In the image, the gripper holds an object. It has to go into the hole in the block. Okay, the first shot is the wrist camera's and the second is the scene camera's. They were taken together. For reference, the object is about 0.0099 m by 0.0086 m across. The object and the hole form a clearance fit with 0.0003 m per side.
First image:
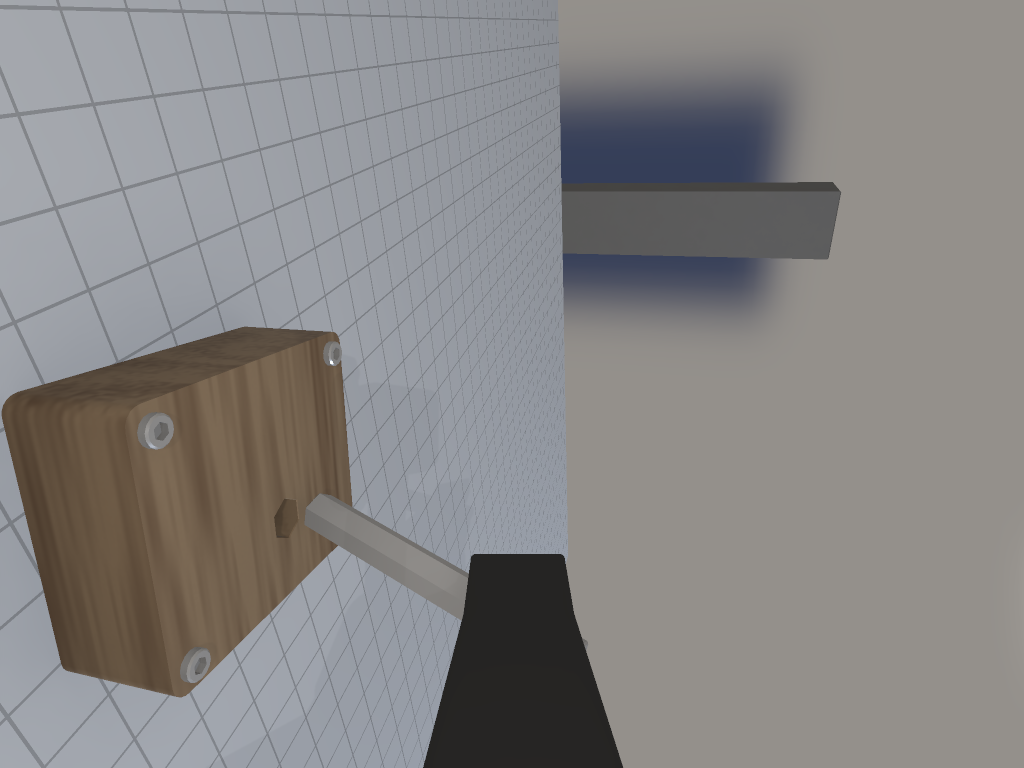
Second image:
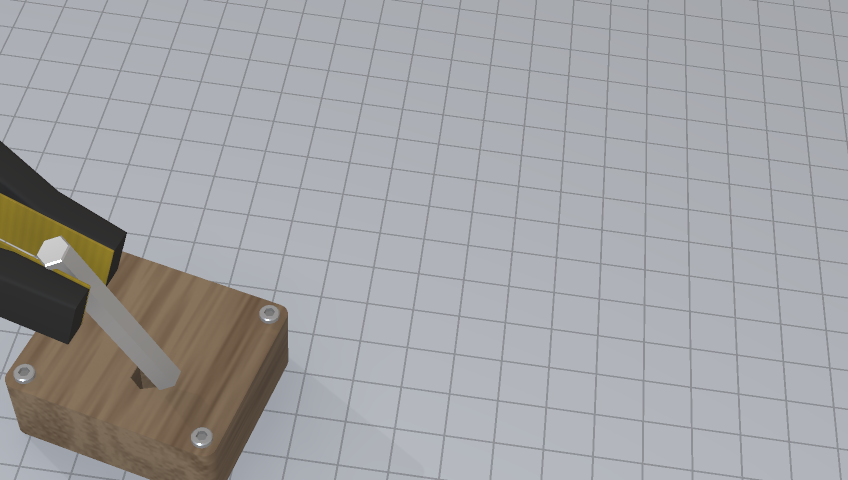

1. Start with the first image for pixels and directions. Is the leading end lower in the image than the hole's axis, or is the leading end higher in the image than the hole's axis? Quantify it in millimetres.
3 mm higher
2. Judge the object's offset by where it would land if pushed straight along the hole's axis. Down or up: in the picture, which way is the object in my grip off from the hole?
up
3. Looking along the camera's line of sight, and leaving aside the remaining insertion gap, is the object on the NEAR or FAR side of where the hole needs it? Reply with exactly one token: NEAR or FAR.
FAR
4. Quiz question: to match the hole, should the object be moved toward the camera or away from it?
Toward it
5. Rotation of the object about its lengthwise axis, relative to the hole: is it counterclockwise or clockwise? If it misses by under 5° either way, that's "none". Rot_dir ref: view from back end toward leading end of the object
none
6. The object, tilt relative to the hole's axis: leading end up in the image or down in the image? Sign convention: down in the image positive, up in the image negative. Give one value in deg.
-18
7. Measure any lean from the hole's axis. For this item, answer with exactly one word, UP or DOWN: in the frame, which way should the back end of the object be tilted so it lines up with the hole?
UP
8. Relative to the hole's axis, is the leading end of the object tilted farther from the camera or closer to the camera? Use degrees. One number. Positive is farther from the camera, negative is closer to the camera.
7
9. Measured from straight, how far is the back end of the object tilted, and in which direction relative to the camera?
7°, toward the camera
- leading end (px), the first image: (316, 509)
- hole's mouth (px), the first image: (287, 518)
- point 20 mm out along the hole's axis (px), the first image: (360, 528)
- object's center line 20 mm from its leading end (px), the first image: (376, 543)
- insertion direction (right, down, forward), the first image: [-0.97, -0.07, 0.25]
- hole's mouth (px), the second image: (148, 375)
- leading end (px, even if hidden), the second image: (166, 376)
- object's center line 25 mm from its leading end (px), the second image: (132, 339)
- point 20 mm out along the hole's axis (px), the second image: (142, 338)
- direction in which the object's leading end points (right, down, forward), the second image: [0.24, 0.53, 0.81]
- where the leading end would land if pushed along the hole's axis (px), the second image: (167, 383)
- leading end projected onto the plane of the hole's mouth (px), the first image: (303, 507)
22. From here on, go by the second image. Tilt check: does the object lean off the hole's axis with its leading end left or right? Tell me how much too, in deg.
19° right
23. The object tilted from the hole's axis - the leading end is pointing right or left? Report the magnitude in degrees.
19° right
